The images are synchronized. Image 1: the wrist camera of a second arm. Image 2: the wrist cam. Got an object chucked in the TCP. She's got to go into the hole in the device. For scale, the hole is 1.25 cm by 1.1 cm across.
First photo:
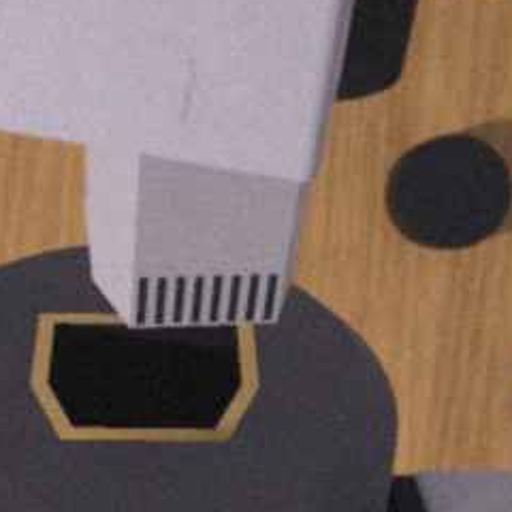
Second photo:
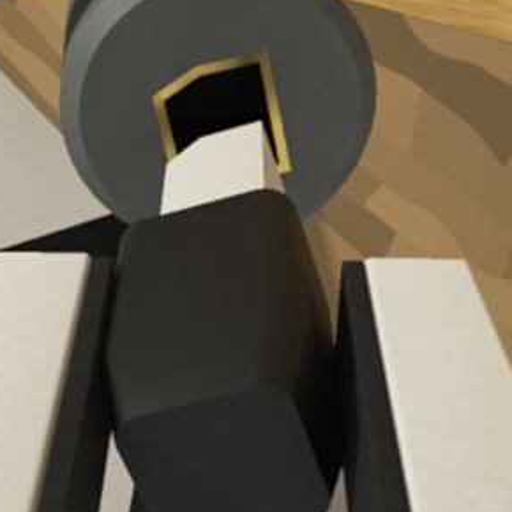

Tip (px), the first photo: (191, 267)
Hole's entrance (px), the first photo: (144, 373)
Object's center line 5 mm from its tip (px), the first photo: (197, 201)
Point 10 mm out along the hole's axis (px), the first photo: (145, 242)
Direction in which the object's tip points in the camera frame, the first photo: [-0.04, 0.72, 0.70]
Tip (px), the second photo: (228, 183)
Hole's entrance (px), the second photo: (221, 125)
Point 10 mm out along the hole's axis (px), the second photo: (231, 163)
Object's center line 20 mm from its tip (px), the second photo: (227, 299)
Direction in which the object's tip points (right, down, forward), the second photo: [0.01, -0.50, 0.87]
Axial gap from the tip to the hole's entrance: 8.7 mm
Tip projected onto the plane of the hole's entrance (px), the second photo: (220, 149)
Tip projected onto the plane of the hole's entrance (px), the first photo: (187, 380)

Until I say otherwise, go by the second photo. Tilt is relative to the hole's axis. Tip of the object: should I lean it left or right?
Left.

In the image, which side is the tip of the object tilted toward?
Right

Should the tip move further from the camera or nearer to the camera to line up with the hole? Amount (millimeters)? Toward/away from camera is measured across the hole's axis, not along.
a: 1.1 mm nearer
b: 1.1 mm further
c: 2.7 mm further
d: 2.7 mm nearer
d

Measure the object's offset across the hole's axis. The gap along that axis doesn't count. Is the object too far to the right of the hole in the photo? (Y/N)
N

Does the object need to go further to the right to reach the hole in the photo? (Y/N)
Y

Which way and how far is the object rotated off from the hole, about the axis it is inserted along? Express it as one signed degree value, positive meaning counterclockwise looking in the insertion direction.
+7°

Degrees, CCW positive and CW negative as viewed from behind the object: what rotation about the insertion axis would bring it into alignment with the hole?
-7°

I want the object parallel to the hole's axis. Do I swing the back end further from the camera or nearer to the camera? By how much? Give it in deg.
Nearer, 2°

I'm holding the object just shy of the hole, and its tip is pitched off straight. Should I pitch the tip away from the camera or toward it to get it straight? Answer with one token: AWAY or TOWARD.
AWAY

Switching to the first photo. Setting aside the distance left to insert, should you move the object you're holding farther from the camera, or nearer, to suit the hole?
Farther

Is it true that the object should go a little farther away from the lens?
Yes
